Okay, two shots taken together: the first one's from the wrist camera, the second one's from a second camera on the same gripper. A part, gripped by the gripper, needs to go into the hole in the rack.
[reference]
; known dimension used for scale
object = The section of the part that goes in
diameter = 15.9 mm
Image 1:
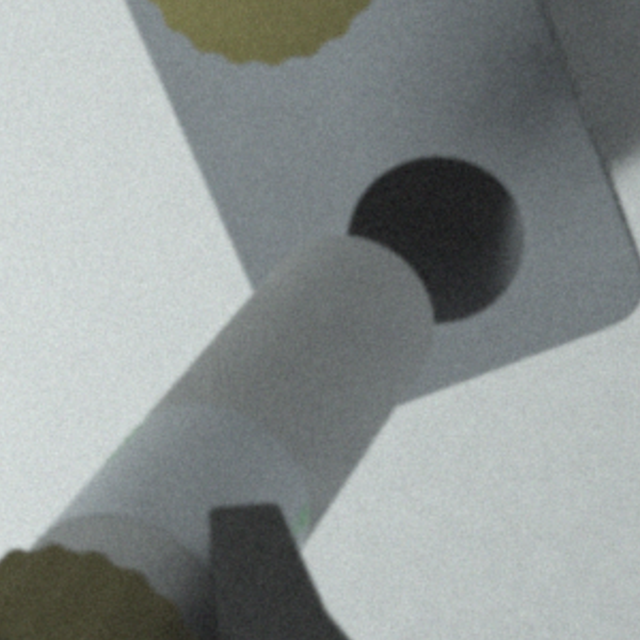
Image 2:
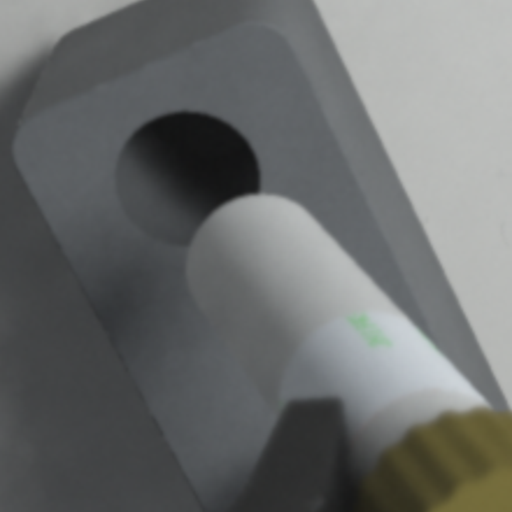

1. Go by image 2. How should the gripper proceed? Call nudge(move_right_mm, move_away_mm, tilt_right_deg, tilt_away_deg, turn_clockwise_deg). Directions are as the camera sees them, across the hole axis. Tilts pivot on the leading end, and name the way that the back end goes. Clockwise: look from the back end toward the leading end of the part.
nudge(-8.9, 0.2, -16, 4, 0)

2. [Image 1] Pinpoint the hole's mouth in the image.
[435, 240]

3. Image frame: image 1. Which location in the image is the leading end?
[350, 315]

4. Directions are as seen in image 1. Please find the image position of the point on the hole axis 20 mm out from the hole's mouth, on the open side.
[445, 313]

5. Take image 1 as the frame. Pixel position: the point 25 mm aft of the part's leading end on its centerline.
[268, 423]

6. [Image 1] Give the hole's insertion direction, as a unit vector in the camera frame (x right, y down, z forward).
[0.01, -0.32, 0.95]

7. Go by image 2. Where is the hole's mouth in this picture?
[188, 179]

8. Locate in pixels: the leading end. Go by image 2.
[254, 259]

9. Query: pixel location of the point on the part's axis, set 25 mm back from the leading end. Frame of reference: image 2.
[316, 336]

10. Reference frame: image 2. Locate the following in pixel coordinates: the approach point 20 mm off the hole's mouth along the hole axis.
[177, 235]

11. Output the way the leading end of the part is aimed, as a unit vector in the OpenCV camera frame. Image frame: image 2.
[-0.41, -0.26, 0.88]

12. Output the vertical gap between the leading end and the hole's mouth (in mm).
24.9

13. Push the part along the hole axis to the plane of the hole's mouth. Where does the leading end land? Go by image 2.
[261, 188]

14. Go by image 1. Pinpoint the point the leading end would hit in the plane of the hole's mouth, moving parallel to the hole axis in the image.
[346, 225]
